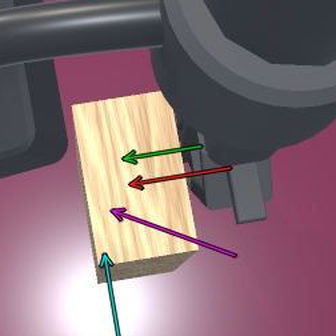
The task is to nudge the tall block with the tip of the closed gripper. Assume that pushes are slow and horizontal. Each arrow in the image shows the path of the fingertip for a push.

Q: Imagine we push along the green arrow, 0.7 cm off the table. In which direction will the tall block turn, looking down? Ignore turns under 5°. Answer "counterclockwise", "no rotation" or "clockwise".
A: counterclockwise
